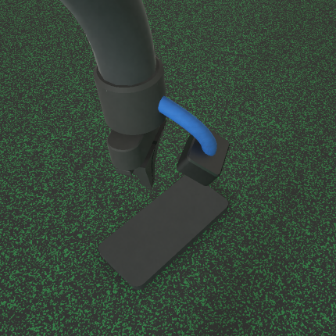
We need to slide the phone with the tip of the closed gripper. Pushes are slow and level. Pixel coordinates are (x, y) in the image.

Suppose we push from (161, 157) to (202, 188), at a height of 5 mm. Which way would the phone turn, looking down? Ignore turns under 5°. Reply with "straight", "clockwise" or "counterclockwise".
clockwise
